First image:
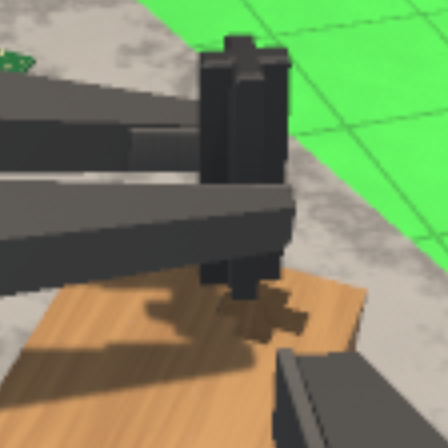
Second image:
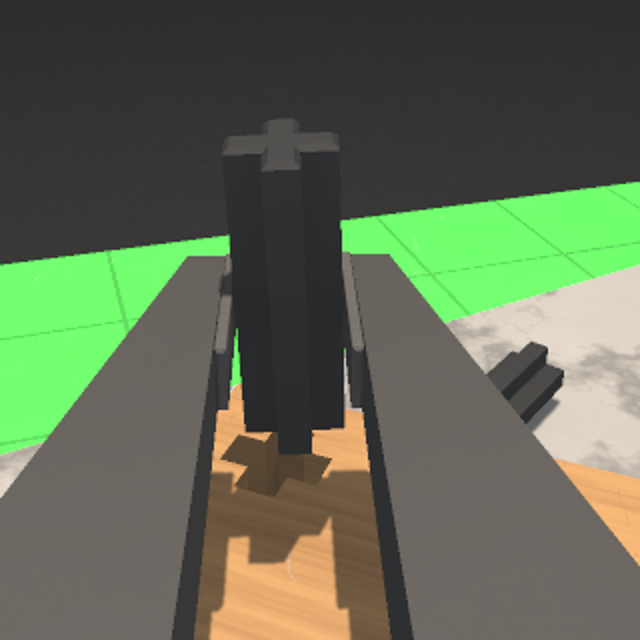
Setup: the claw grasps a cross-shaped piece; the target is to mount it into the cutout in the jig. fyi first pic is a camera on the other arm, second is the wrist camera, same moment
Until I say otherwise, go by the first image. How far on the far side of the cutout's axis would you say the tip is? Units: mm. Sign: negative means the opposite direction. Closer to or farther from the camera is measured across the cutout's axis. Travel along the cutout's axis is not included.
-4.6
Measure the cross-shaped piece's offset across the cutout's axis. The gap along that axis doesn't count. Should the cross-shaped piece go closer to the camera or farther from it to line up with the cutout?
Farther
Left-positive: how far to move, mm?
-5.5 mm
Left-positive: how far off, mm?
5.5 mm
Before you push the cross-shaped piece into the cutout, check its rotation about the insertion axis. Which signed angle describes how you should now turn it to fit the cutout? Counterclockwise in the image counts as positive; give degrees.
-23.6°
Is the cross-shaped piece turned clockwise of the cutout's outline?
No.
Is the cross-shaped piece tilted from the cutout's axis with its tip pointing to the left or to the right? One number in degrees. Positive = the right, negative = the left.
5.1
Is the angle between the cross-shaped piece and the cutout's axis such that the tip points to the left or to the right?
Right
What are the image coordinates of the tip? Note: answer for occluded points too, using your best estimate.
[239, 277]
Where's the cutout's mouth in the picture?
[262, 313]
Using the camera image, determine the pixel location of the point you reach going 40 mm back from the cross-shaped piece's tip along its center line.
[243, 99]
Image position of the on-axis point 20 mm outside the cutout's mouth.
[274, 234]
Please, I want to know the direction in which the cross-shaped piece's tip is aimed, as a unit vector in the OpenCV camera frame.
[0.04, 0.79, 0.61]
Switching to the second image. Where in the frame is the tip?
[295, 423]
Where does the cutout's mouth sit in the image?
[276, 458]
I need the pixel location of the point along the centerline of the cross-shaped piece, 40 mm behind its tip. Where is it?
[283, 200]
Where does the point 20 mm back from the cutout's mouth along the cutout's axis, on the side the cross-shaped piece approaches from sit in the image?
[274, 358]
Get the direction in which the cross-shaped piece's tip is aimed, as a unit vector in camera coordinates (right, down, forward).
[0.03, 0.88, 0.46]
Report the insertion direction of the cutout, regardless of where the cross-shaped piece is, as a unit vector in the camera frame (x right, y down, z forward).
[0.00, 0.92, 0.39]
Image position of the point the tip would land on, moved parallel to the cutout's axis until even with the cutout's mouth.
[295, 483]
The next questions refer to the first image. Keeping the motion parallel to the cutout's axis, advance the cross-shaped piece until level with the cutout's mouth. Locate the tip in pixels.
[233, 324]
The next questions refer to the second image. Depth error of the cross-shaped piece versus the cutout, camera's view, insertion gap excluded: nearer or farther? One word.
nearer
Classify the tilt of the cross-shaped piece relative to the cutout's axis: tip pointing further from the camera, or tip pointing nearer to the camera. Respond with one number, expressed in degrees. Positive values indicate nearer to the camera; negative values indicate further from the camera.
-4.7
